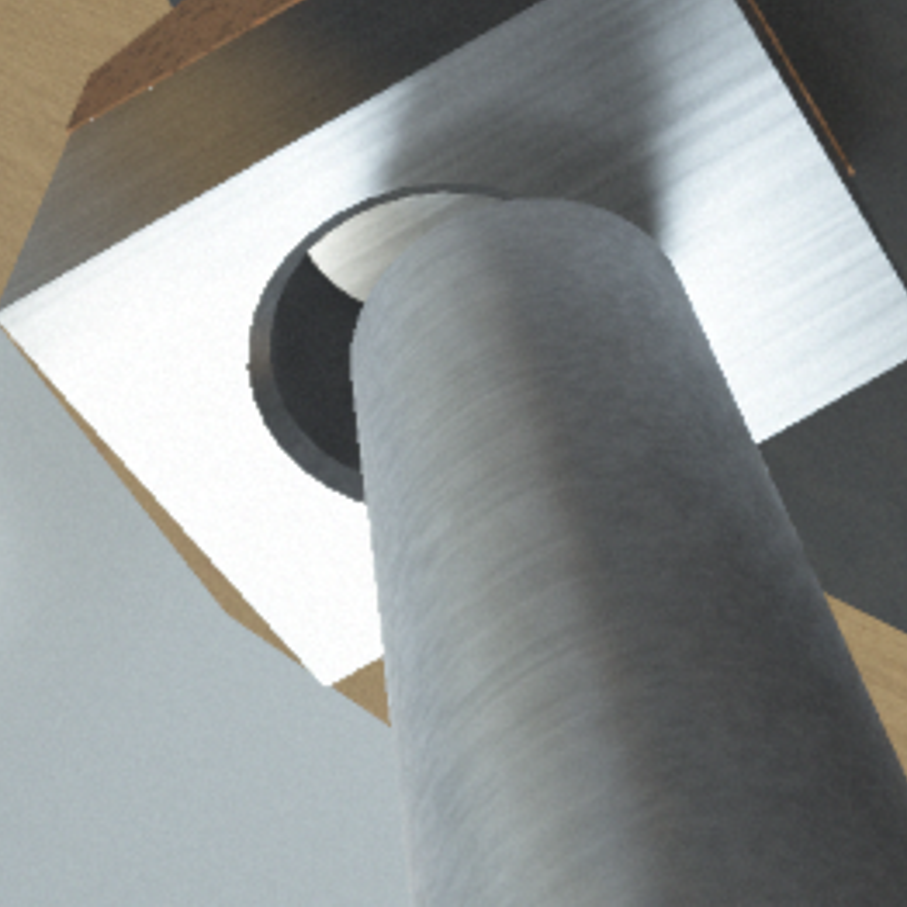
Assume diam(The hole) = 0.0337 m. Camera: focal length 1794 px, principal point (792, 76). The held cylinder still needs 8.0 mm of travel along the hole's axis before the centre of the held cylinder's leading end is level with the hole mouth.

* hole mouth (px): (446, 356)
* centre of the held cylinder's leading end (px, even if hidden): (522, 339)
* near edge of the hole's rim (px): (434, 202)
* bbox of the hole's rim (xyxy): [268, 202, 615, 499]
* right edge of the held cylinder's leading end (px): (666, 319)
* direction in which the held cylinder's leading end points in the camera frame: [-0.28, -0.39, 0.88]
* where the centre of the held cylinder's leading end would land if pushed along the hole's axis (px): (518, 297)
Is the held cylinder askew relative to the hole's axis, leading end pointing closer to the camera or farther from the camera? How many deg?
closer, 1°
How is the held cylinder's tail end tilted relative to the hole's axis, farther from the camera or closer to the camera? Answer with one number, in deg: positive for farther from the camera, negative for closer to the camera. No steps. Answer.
1
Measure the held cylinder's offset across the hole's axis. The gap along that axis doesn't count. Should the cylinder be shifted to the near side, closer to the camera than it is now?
No
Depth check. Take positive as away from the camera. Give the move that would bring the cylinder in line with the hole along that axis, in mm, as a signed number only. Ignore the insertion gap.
+5.9
